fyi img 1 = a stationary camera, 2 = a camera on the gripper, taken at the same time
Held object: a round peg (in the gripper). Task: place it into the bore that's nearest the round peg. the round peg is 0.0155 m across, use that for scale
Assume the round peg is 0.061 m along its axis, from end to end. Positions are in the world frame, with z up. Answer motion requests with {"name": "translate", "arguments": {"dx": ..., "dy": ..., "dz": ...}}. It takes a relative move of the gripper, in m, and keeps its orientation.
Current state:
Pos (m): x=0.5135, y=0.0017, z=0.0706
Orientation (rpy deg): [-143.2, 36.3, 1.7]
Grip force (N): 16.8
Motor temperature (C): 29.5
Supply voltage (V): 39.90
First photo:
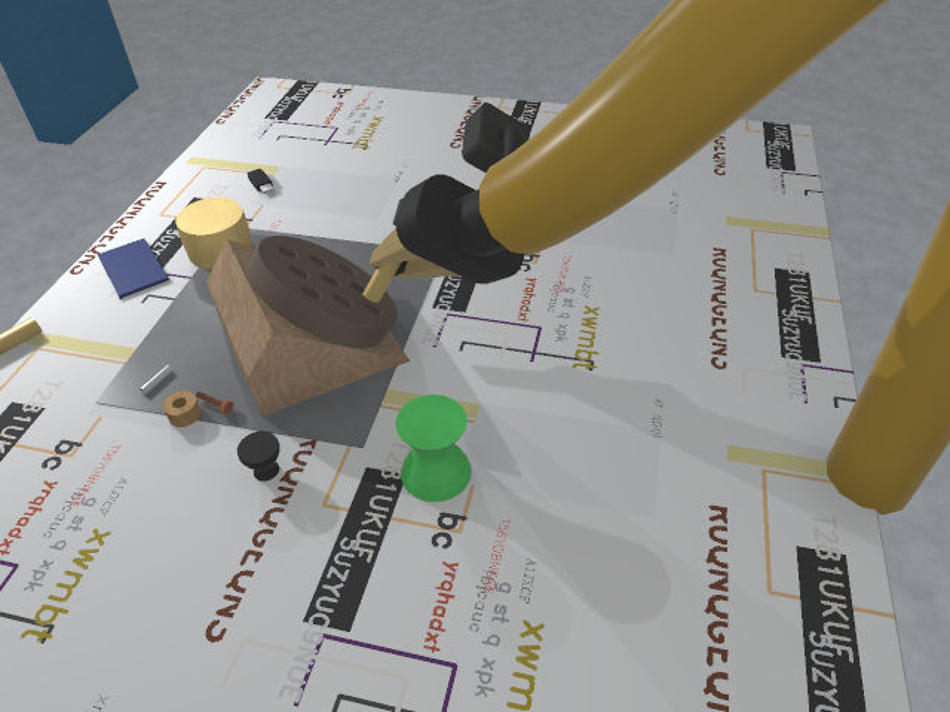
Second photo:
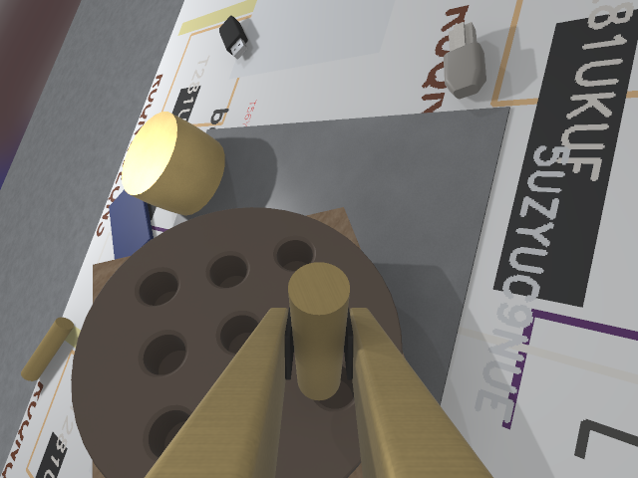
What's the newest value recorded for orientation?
[-143.2, 36.3, 1.7]
